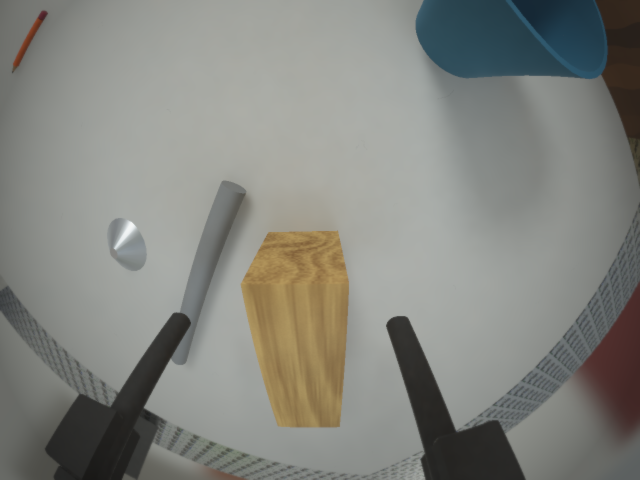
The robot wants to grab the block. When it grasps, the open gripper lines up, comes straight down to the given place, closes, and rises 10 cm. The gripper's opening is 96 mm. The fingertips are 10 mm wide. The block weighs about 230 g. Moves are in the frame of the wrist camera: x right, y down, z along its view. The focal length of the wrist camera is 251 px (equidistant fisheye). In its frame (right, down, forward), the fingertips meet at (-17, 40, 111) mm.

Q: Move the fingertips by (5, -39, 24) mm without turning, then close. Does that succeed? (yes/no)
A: no
